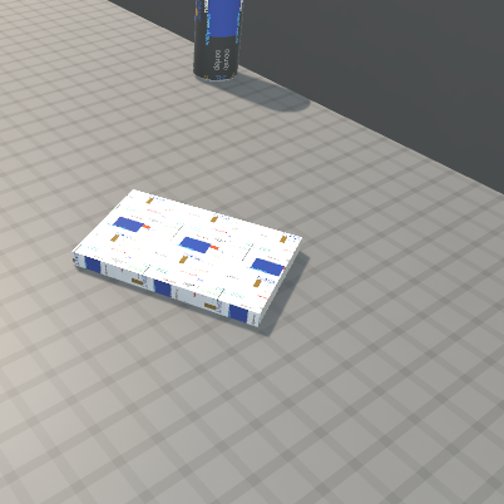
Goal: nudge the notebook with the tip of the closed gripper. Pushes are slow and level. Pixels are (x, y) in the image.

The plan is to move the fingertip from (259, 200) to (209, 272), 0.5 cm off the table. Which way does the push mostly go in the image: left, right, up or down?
down

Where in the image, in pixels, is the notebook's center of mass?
(188, 250)

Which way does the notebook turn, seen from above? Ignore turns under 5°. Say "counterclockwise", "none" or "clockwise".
clockwise
